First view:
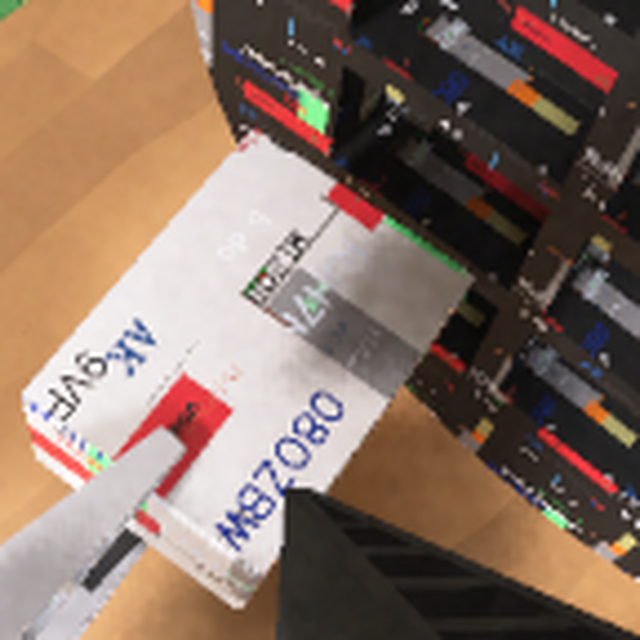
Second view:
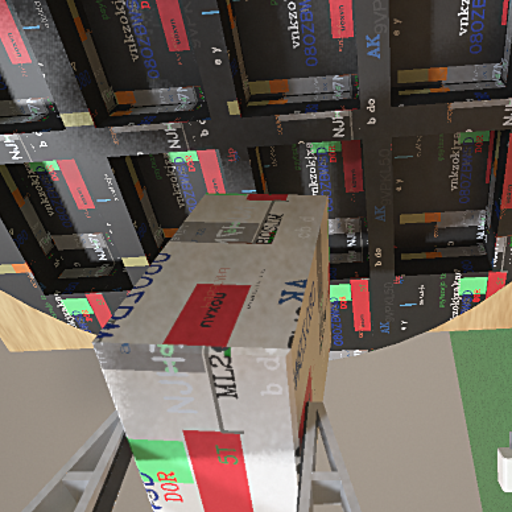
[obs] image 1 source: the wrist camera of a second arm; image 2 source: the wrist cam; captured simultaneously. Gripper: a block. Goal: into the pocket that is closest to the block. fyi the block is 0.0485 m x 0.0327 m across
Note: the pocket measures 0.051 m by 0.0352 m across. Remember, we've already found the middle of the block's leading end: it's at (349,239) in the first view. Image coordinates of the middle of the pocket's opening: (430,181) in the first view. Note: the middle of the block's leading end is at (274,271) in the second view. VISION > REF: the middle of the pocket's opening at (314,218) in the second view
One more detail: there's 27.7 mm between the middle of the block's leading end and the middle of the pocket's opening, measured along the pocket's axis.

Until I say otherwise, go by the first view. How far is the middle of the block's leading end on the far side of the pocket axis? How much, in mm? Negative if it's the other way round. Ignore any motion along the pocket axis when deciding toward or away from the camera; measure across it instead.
-9.4
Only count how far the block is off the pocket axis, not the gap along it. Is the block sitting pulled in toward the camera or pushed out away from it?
Pulled in toward the camera, 9.4 mm.
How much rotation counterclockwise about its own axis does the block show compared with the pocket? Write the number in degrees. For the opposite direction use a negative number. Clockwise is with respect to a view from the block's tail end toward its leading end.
-4
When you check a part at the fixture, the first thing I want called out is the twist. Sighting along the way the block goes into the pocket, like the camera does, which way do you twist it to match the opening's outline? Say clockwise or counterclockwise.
counterclockwise
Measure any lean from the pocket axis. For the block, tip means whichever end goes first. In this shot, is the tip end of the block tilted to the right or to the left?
It's tilted to the left.
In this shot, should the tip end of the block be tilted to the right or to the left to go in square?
It should be tilted to the right.
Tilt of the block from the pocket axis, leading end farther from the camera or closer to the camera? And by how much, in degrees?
farther, 3°
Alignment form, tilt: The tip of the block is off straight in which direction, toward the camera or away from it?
The tip is off straight by 3° away from the camera.
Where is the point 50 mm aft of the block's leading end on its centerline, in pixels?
(194,437)
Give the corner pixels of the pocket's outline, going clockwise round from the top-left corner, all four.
(343,64), (550,210), (509,291), (328,158)
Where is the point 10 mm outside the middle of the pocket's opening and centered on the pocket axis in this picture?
(403,212)
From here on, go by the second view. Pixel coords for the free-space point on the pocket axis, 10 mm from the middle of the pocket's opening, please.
(312,233)
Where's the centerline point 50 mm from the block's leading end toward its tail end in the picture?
(234,387)
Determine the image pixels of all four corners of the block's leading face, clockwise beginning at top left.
(210,194), (324,197), (328,336), (233,333)
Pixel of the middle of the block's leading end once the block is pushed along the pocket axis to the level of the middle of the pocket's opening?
(285,225)
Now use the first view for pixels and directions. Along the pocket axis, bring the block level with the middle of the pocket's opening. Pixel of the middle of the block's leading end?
(432,150)
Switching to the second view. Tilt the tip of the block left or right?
Left
